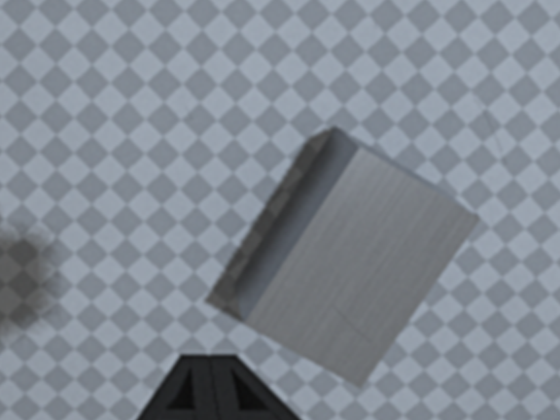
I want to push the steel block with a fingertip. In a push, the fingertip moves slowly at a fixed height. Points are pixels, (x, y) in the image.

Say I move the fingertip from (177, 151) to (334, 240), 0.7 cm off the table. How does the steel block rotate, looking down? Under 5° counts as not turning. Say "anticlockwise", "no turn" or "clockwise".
no turn
